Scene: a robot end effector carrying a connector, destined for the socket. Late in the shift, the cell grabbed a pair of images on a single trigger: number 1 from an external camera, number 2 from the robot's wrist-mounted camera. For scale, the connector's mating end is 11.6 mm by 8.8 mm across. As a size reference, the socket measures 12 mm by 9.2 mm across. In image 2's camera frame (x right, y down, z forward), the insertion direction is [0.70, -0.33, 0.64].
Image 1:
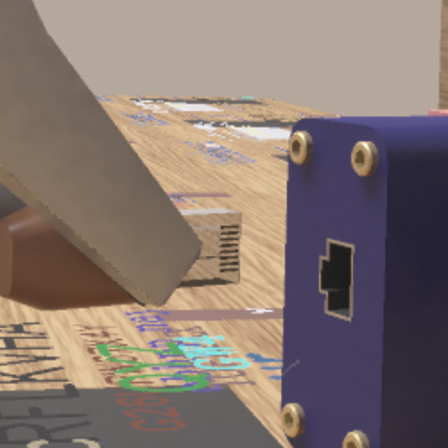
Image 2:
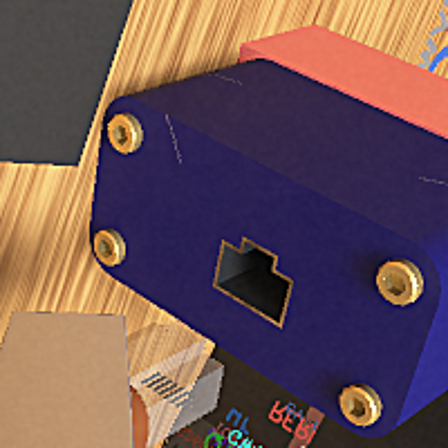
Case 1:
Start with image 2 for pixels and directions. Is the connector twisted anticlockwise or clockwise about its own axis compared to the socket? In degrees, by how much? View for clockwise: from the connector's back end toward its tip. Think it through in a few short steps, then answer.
Across its tip, its midline runs from (153, 342) to (221, 386)
Matched to the socket, that would run from (153, 341) to (221, 387)
So it's rolled about 1° anticlockwise
Final answer: Anticlockwise, 1°
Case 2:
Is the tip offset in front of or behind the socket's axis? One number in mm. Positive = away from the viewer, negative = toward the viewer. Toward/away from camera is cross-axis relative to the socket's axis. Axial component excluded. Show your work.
Image 2: tip at (186, 363), socket at (252, 283)
Image 1: tip at (231, 245), socket at (339, 279)
Let g be the gap along the axis, d the offset away from image 2's camera, and s the offset downward in image 2
s ≈ 5.5 mm
In image 2 it looks 11.8 mm out along the axis: 0.69 g + 0.72 d - 0.02 s = 11.8
In image 1 it looks 17.3 mm out along the axis: 0.83 g - 0.34 d - 0.44 s = 17.3
Solving: g = 21.9 mm, d = -4.5 mm
Final answer: -4.5
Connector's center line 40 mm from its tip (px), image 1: (2, 259)
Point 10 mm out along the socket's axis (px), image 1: (290, 283)
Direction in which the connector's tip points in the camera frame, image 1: [0.86, 0.03, 0.51]
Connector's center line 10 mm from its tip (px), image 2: (131, 393)
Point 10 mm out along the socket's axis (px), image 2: (206, 306)
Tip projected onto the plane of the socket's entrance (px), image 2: (291, 307)
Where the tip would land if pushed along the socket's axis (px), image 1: (341, 238)
